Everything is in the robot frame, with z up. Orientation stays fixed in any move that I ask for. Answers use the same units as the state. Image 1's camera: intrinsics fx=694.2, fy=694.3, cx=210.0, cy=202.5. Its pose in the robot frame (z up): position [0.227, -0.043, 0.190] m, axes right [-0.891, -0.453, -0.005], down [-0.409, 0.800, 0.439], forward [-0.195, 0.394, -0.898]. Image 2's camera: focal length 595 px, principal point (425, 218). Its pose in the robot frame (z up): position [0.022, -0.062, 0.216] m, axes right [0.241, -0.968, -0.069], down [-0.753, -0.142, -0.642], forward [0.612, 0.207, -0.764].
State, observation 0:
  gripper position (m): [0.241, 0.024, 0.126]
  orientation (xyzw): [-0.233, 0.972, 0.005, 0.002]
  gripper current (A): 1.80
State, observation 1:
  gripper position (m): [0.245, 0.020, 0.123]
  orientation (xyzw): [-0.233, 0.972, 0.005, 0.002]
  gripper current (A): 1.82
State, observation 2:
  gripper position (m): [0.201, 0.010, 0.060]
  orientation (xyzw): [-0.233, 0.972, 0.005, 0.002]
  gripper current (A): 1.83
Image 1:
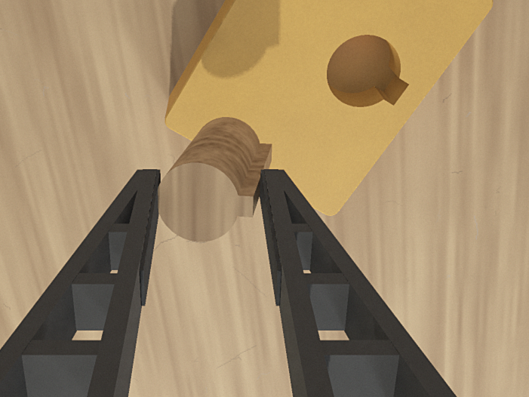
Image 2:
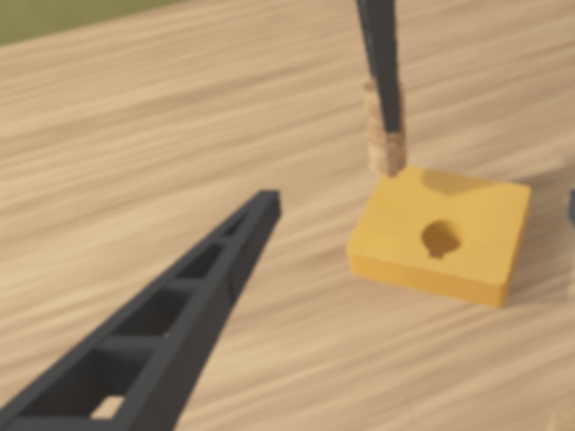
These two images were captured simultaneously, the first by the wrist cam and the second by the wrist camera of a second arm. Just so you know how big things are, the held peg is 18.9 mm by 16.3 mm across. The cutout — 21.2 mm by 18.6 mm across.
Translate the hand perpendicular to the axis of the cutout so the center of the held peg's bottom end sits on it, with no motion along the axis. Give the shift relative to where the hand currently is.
[-0.024, -0.029, 0.000]
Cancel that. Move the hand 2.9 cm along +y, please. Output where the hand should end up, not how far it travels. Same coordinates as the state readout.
[0.201, 0.039, 0.060]
